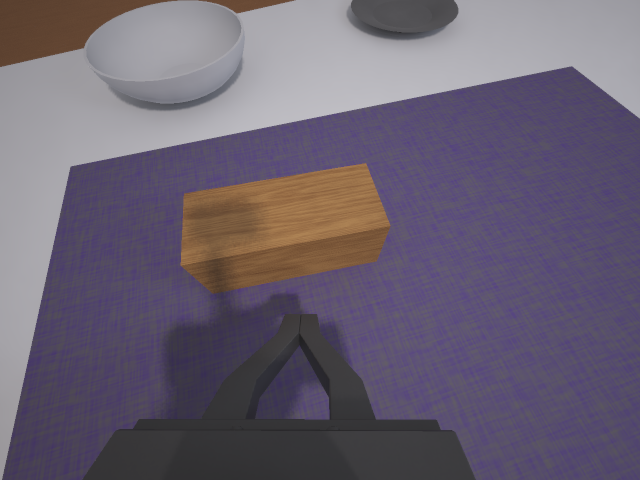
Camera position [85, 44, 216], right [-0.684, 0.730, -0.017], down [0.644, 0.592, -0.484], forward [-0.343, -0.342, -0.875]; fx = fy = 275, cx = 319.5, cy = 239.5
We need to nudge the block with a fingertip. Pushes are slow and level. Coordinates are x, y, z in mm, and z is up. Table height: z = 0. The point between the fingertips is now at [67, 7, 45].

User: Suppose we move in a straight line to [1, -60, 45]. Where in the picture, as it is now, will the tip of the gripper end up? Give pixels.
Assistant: [300, 197]

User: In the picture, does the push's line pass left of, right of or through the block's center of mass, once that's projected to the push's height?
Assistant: Right of it

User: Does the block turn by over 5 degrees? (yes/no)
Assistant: yes
